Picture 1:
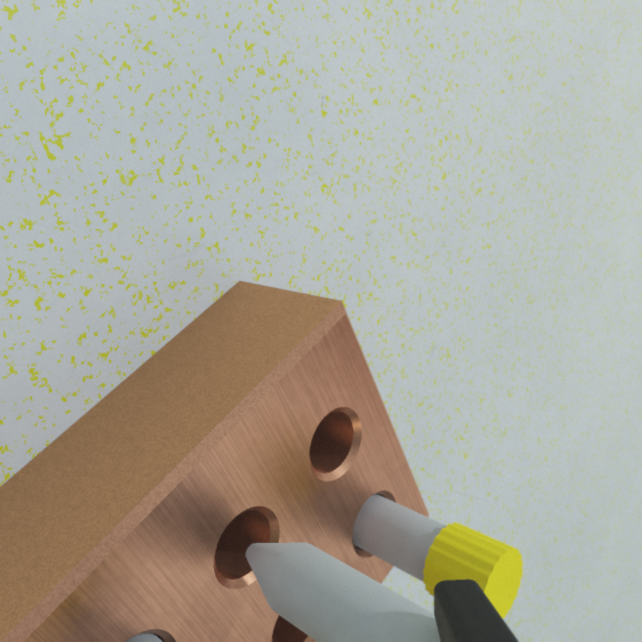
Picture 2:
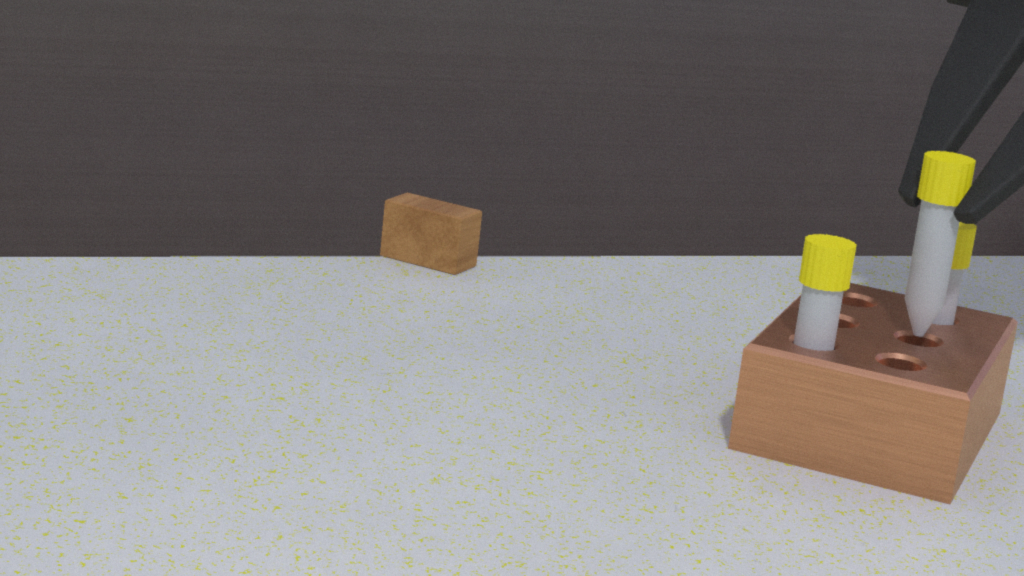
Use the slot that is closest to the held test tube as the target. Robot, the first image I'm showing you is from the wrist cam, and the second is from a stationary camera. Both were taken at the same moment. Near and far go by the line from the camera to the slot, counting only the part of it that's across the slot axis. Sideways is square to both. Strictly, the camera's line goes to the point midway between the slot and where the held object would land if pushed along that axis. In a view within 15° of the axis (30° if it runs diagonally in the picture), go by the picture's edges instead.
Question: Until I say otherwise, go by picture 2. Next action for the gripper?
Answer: It's lined up and straight, so push it straight in.
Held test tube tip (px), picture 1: [252, 551]
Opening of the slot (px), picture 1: [248, 547]
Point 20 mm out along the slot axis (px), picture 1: [327, 598]
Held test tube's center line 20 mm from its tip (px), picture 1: [333, 602]
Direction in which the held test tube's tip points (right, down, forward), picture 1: [-0.71, -0.16, 0.69]
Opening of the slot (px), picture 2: [918, 338]
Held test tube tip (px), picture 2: [918, 334]
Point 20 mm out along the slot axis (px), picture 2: [930, 276]
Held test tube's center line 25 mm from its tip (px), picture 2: [932, 256]
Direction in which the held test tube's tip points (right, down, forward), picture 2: [-0.10, 0.95, 0.30]
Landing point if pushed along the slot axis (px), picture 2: [917, 338]
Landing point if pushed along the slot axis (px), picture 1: [248, 548]
